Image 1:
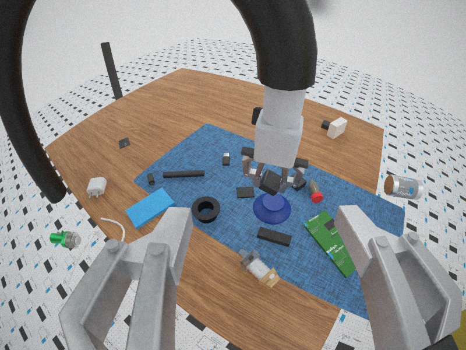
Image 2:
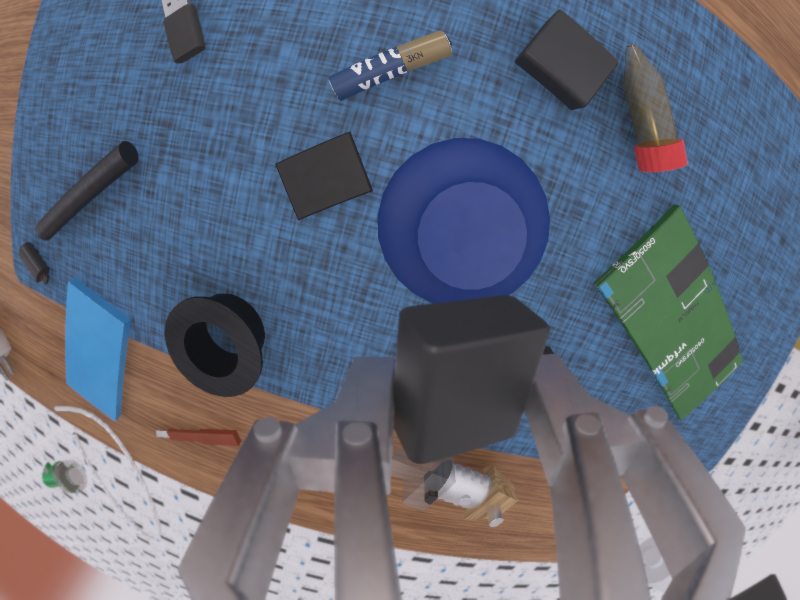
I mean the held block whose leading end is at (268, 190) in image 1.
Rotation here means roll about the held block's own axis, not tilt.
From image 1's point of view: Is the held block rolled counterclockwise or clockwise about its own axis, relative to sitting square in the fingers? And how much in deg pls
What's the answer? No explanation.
clockwise, 21°
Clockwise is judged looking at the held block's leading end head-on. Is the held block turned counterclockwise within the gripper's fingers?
no
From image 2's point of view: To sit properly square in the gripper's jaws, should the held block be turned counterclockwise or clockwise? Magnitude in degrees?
clockwise, 21°
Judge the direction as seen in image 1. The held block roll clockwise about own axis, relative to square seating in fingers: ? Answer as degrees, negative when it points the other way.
+21
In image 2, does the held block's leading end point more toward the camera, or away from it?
away
